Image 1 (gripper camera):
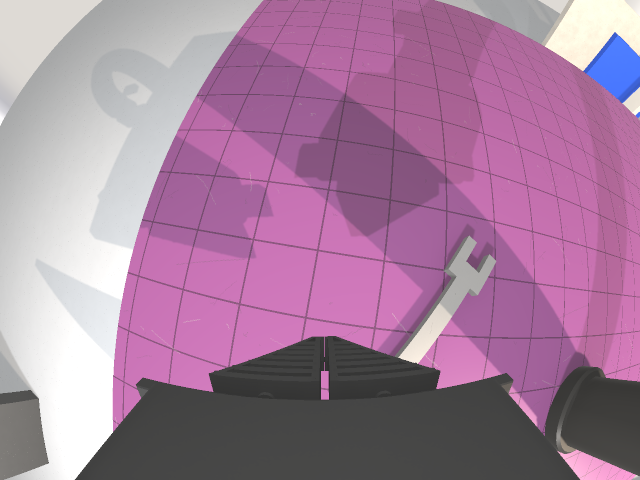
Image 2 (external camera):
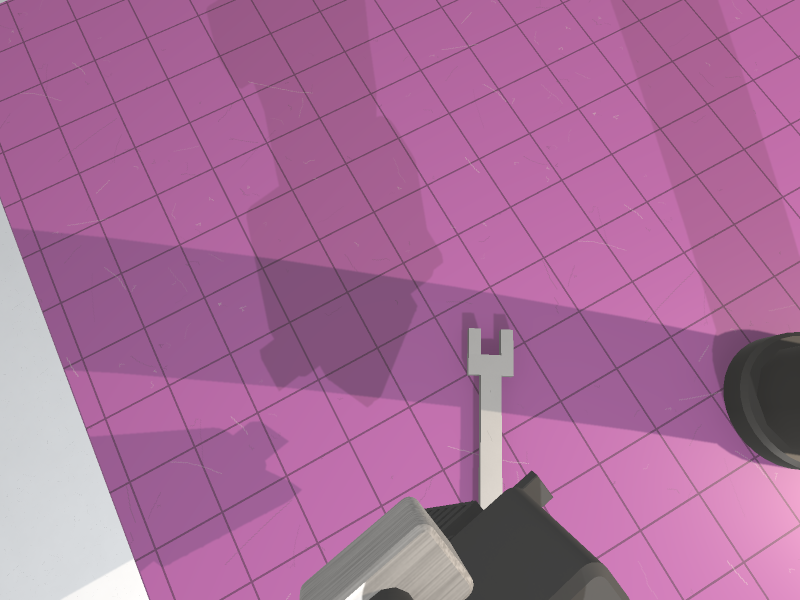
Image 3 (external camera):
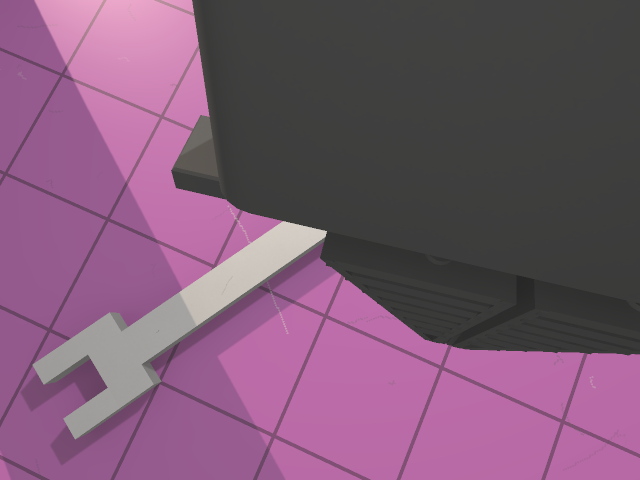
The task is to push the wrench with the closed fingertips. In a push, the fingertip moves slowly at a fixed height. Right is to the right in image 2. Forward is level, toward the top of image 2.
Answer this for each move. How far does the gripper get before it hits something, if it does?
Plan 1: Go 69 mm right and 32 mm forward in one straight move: All the way
